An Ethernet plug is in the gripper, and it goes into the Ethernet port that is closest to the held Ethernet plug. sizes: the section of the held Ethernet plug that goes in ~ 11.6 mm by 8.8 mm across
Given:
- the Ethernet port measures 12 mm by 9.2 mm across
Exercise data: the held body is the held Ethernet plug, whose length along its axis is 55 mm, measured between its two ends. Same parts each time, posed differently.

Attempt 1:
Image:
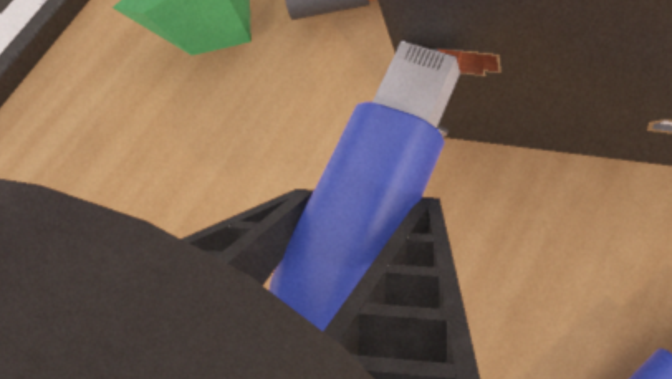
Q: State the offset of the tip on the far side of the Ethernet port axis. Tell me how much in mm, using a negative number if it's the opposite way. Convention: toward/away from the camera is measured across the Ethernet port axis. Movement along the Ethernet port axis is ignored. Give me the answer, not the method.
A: -1

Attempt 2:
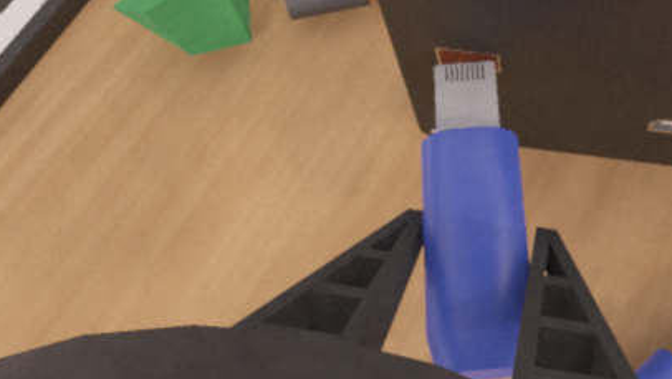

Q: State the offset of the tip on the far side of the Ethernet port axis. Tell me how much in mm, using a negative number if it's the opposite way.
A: -2

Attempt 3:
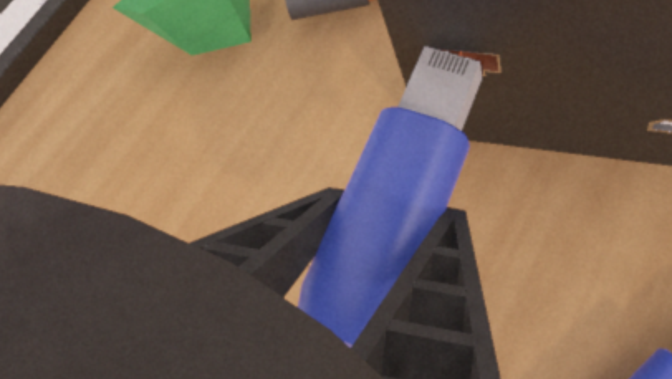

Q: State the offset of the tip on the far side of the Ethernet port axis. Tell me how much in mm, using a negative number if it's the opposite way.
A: -1

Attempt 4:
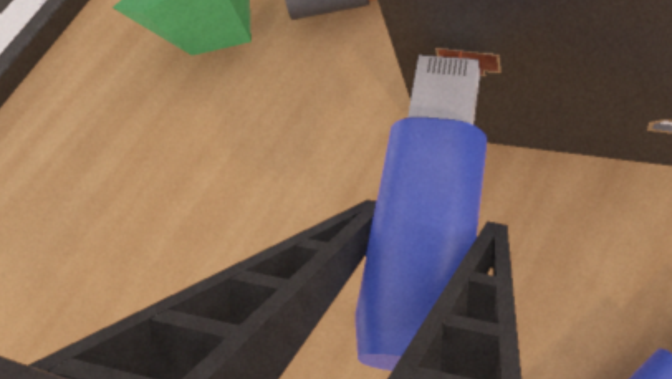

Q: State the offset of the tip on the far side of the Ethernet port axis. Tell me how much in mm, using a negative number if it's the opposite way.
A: -1

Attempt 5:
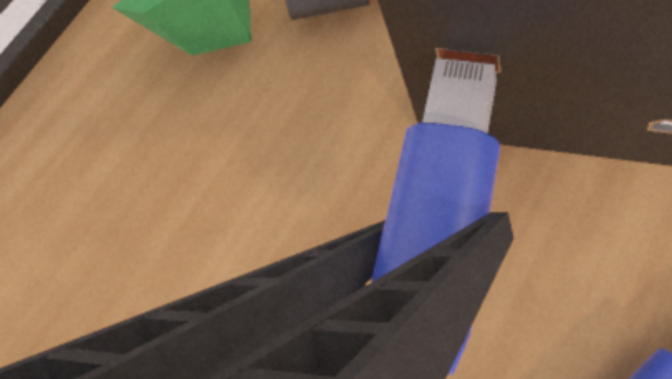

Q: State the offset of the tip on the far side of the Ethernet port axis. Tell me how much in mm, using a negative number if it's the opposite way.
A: 0
